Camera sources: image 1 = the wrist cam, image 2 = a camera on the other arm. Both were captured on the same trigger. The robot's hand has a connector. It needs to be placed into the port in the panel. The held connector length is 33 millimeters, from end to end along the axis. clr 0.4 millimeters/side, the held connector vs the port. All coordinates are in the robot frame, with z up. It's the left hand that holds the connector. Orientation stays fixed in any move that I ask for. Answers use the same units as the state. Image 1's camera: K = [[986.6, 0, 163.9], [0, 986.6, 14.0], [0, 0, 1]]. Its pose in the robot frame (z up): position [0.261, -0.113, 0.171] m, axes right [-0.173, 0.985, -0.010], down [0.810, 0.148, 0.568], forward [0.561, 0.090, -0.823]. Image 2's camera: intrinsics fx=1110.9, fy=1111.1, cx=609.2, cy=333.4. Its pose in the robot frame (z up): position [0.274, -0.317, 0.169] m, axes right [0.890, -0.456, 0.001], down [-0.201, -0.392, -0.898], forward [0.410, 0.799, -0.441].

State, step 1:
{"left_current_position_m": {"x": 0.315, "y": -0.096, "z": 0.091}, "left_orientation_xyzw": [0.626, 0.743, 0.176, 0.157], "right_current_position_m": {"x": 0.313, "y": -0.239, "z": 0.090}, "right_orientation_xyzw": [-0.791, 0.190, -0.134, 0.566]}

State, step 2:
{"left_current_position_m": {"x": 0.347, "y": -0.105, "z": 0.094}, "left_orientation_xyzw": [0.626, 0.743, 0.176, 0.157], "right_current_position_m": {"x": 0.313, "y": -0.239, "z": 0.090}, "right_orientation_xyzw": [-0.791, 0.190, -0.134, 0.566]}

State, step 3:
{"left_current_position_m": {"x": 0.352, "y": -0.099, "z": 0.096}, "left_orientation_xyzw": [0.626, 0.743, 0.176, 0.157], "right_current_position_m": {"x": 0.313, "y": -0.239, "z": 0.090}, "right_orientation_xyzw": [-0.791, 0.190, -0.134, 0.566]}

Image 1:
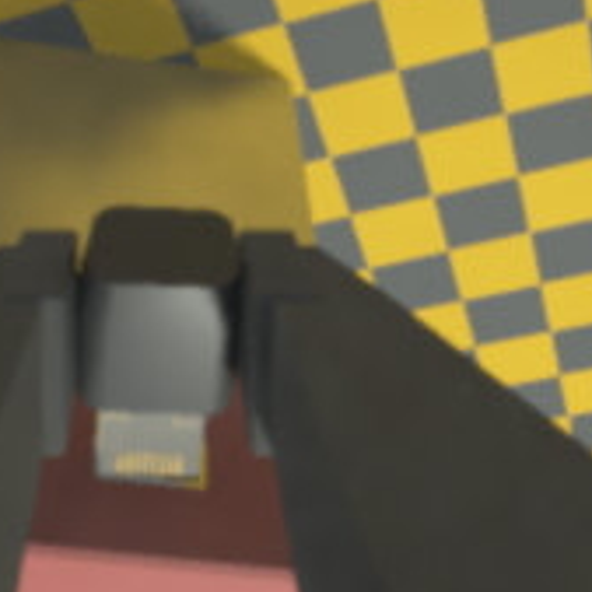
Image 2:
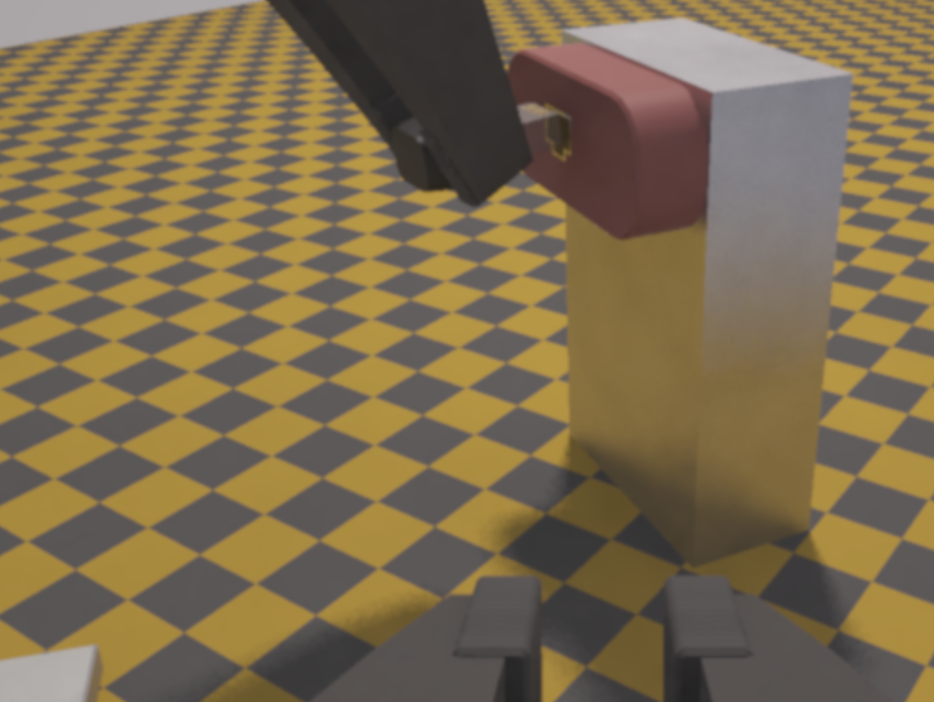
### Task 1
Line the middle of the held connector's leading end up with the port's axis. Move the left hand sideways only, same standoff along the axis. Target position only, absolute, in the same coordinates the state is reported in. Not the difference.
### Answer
{"x": 0.352, "y": -0.098, "z": 0.094}

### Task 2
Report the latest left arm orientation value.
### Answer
[0.626, 0.743, 0.176, 0.157]
